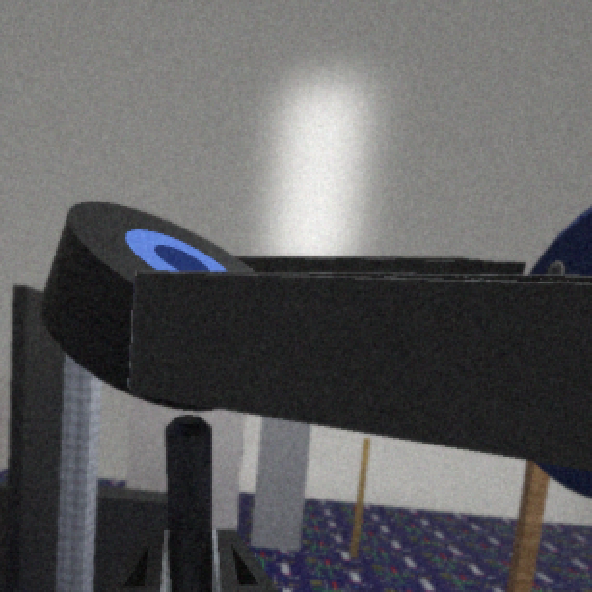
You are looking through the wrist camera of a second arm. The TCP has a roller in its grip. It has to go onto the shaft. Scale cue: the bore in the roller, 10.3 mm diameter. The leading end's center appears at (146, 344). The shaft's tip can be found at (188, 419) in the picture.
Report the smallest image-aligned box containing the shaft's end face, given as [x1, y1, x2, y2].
[173, 414, 202, 424]
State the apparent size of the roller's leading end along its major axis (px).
220 px
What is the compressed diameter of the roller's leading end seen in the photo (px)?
96 px
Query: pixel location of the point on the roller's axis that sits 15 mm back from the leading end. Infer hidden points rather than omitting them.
(180, 267)
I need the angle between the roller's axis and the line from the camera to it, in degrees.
65°
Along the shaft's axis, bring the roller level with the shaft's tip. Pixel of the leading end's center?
(149, 412)
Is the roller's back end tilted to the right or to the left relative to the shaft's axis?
Right
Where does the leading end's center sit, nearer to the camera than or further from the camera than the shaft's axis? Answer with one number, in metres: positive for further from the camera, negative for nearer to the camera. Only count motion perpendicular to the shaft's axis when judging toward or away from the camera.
0.0049
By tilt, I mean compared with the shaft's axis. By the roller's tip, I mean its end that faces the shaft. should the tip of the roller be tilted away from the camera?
no
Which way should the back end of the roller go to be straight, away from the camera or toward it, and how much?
Away from the camera, 16 degrees.
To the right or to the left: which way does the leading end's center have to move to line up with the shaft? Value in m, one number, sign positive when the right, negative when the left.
0.0070
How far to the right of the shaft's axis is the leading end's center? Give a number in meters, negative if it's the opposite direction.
-0.0070
